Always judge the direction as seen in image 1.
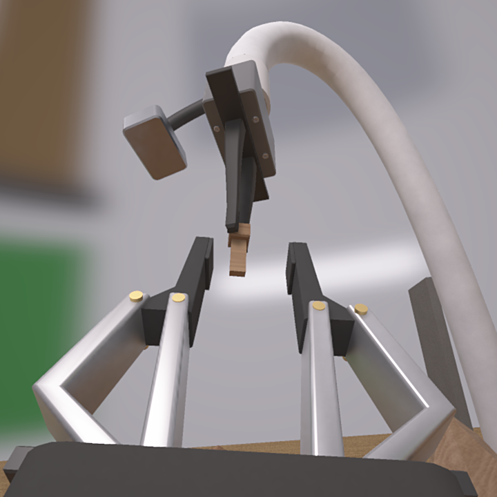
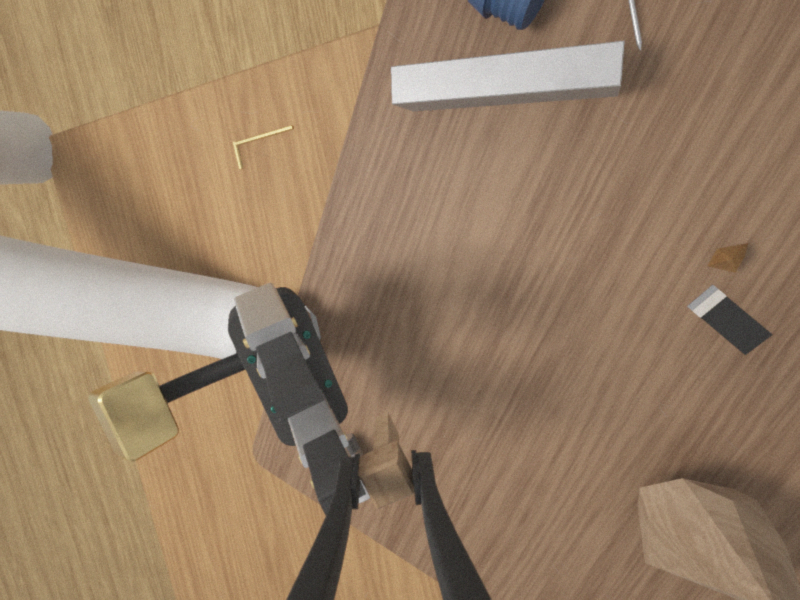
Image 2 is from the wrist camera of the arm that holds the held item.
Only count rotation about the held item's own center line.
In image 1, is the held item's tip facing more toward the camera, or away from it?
Toward
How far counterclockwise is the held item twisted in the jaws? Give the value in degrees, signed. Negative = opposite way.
-22
